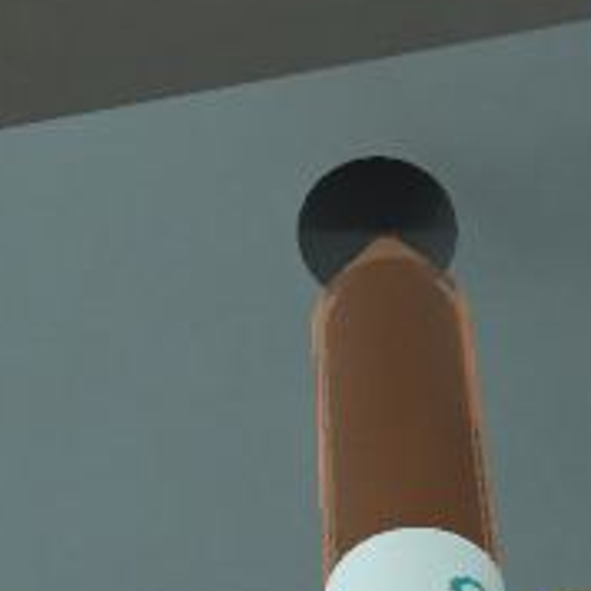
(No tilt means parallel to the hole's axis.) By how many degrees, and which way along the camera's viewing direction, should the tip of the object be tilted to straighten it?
9° away from the camera
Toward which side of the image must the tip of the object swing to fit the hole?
Right
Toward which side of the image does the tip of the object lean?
Left
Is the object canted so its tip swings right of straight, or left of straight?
Left
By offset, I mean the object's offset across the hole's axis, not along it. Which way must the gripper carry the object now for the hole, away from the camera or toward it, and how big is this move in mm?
Away from the camera, 2 mm.
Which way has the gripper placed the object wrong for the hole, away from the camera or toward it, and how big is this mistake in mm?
Toward the camera, 2 mm.
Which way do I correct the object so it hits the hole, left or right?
left
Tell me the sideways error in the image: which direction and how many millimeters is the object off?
Right, 1 mm
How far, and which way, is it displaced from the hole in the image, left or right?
1 mm right
